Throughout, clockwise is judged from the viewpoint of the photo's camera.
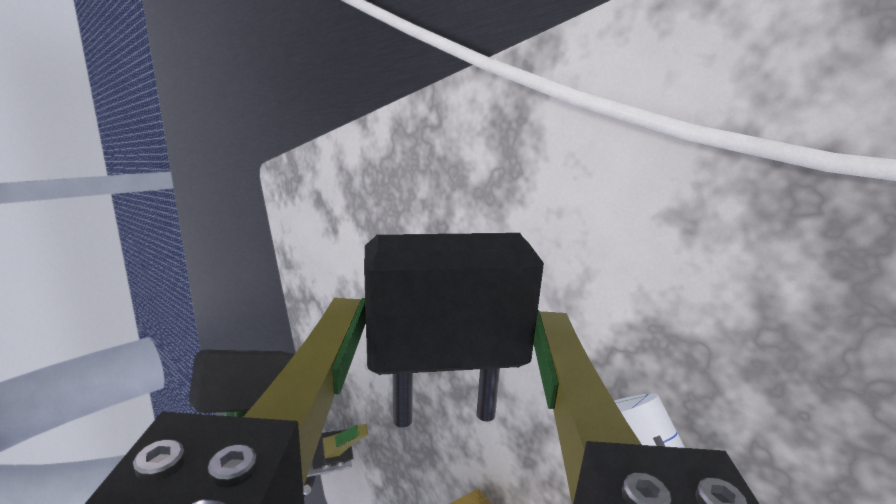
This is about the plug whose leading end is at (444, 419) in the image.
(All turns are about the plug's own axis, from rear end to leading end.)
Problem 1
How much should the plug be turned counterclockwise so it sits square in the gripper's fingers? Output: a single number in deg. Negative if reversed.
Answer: -10
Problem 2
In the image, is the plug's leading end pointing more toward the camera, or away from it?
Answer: Away
